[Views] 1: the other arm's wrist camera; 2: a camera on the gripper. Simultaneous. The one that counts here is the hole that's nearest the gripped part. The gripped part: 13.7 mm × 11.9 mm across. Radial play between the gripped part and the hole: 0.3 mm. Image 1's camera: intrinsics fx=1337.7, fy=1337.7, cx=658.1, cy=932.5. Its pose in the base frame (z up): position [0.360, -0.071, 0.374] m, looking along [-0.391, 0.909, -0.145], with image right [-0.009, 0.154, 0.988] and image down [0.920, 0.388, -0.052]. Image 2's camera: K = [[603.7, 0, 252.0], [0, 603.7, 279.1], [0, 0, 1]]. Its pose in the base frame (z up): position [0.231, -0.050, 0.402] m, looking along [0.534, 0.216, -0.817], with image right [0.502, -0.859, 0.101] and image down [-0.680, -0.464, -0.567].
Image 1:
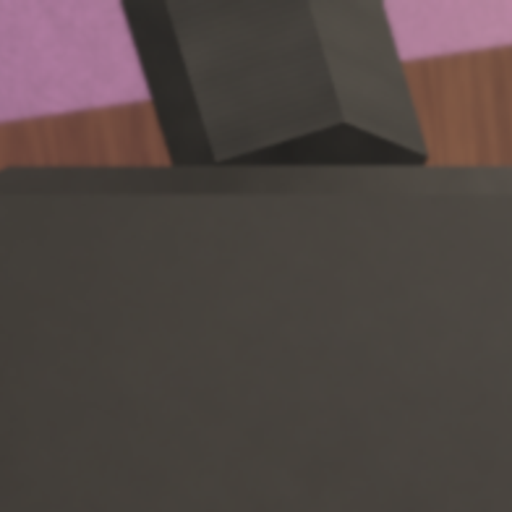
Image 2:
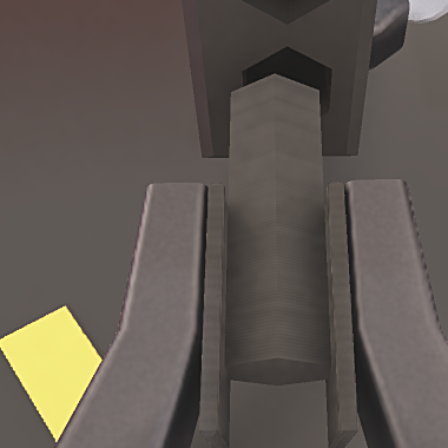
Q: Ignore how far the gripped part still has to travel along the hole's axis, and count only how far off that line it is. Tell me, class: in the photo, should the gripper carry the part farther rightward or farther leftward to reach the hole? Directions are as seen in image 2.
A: It should carry it farther rightward.
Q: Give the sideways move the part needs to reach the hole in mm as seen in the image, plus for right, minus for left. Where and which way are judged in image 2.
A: +1.7 mm
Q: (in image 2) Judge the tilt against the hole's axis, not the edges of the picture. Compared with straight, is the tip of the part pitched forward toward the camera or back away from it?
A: The tip is pitched forward toward the camera.
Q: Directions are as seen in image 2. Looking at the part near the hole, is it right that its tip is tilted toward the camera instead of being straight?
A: Yes
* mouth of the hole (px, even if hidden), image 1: [304, 247]
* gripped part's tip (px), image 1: [310, 194]
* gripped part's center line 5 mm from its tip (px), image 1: [282, 101]
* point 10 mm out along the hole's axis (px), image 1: [299, 50]
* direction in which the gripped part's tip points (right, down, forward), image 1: [0.28, 0.95, 0.10]
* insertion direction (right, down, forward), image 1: [0.00, 0.99, 0.10]
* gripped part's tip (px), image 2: [275, 107]
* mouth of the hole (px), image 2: [286, 92]
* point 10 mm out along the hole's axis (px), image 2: [287, 136]
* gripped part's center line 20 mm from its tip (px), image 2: [276, 236]
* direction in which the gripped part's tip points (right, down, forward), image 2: [0.01, -0.93, 0.38]
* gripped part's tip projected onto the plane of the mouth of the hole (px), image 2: [275, 93]
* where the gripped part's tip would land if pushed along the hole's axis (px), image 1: [312, 260]
